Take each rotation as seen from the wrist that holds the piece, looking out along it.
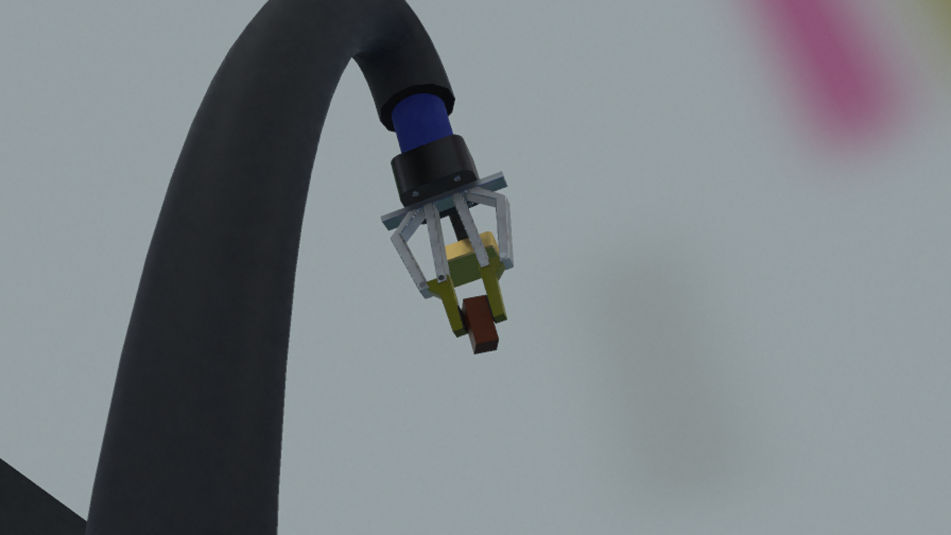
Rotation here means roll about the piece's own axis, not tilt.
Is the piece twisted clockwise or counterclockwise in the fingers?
Counterclockwise
